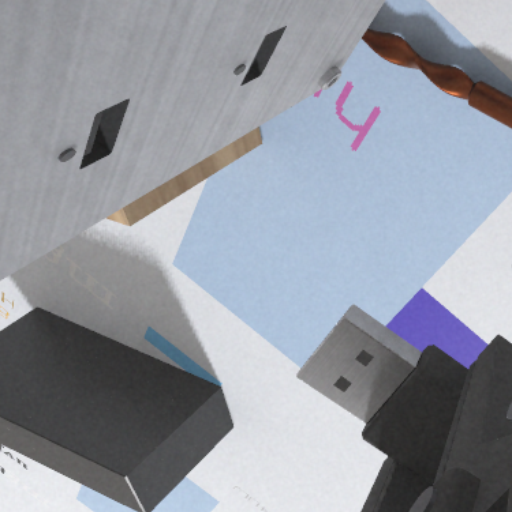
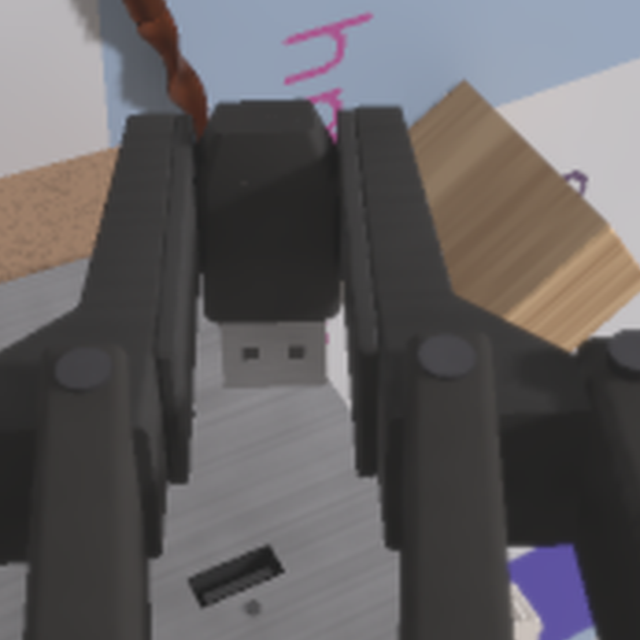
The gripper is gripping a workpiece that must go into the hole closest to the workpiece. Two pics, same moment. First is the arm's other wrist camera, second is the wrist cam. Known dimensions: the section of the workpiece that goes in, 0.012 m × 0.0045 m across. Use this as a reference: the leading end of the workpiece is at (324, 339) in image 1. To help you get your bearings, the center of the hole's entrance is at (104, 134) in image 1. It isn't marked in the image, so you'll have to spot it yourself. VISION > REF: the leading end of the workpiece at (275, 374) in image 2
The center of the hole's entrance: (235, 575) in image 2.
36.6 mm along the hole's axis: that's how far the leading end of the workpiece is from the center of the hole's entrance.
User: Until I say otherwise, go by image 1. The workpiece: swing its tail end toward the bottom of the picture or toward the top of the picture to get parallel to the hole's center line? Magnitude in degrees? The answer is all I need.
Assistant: Down, 6°
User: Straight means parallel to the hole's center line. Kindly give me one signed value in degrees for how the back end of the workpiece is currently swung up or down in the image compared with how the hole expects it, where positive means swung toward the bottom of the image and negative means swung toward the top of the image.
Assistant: -6°
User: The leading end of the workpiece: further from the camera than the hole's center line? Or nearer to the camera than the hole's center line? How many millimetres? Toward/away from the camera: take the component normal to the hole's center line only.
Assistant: Further, 3.6 mm
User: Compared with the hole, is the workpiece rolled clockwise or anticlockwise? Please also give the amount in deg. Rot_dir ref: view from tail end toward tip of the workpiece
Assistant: Clockwise, 27°
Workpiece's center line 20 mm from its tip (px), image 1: (441, 420)
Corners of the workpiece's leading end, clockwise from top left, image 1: (353, 302), (343, 316), (294, 377), (306, 361)
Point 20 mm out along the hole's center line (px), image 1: (232, 247)
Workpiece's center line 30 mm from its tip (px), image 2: (266, 169)
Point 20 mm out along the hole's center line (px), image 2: (243, 479)
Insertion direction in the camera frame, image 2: [-0.07, 0.81, 0.58]
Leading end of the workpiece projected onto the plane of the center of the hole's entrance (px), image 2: (258, 559)
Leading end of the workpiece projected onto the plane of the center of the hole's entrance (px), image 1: (104, 148)
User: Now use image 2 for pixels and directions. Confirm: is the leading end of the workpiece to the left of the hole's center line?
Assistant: No
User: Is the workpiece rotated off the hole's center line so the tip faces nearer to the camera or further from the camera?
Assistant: Nearer
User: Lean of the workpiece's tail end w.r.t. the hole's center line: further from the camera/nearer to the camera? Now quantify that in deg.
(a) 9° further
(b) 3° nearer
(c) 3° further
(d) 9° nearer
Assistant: c
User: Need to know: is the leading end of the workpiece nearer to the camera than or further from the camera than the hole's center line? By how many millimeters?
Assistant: Further, 2.6 mm
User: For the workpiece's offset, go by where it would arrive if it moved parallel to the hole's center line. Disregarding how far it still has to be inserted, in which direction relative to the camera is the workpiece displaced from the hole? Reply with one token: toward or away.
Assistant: away
